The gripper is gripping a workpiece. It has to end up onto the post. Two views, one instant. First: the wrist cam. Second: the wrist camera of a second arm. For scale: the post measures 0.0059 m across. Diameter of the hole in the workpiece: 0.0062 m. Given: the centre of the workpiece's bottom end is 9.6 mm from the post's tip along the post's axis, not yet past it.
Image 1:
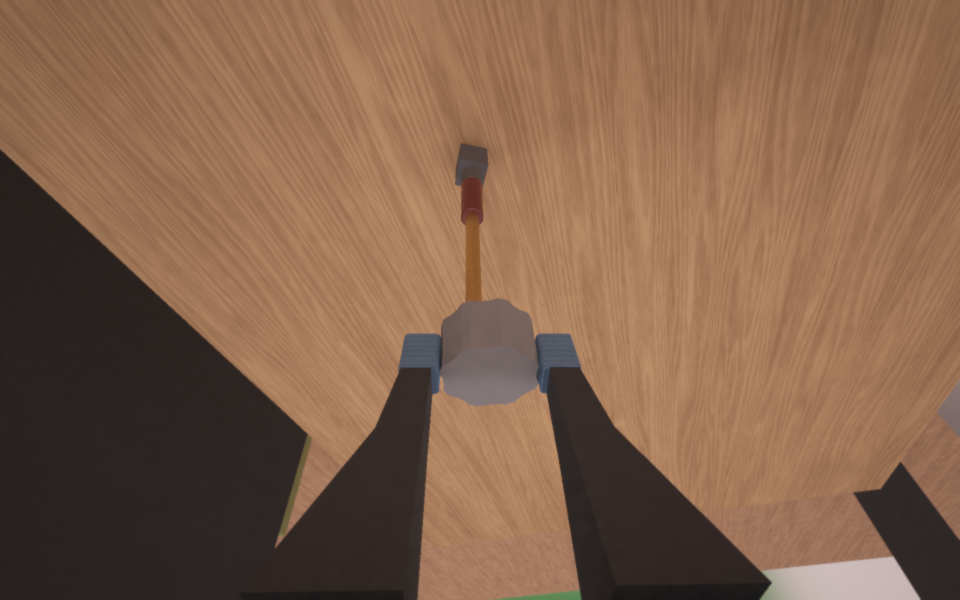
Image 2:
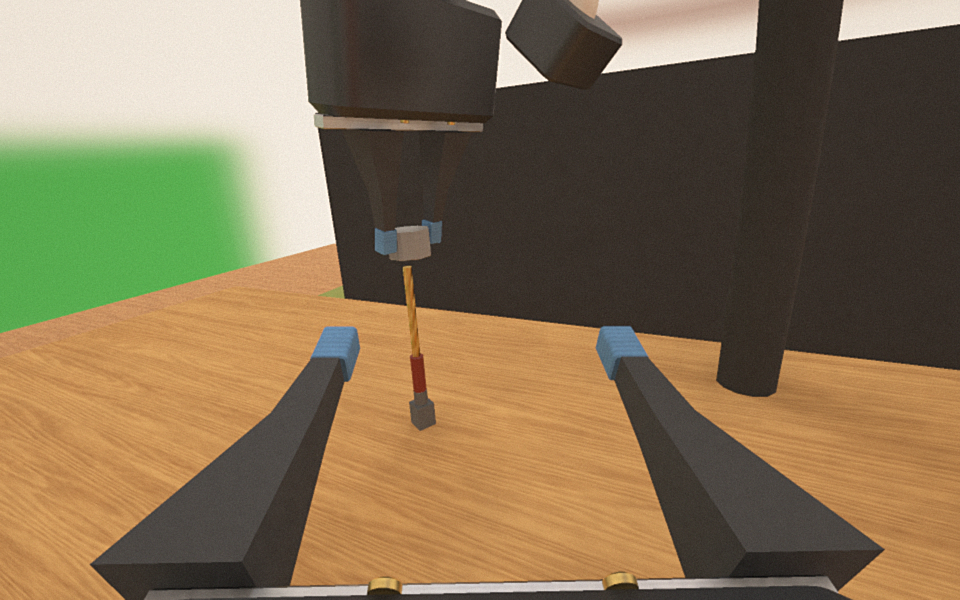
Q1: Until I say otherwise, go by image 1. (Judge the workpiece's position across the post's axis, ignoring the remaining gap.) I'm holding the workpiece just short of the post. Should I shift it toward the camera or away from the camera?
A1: I should shift it away from the camera.
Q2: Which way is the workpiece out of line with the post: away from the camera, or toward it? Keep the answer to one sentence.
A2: It is out of line toward the camera.
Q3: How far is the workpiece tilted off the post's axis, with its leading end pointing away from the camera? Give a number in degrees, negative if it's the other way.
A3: -1
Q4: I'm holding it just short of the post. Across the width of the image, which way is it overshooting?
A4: To the right.
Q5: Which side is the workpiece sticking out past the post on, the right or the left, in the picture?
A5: right
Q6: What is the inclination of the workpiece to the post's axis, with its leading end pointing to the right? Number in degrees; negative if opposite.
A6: -1
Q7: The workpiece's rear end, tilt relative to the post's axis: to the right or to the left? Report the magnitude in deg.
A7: right, 1 deg
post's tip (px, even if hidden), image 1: (474, 329)
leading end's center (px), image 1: (487, 330)
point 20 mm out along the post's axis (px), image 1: (474, 378)
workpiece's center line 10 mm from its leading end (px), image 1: (488, 356)
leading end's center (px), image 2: (410, 256)
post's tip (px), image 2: (407, 267)
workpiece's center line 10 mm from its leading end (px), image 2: (408, 241)
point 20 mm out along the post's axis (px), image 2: (404, 238)
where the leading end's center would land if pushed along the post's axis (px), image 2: (412, 270)
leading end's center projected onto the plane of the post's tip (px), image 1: (486, 308)
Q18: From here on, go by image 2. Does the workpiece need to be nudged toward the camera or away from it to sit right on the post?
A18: Away from it
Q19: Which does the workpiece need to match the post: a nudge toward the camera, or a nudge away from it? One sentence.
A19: It needs a nudge away from the camera.
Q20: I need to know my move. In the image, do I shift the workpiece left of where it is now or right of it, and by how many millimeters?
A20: Left of it, 3.1 mm
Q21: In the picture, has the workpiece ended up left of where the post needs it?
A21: No
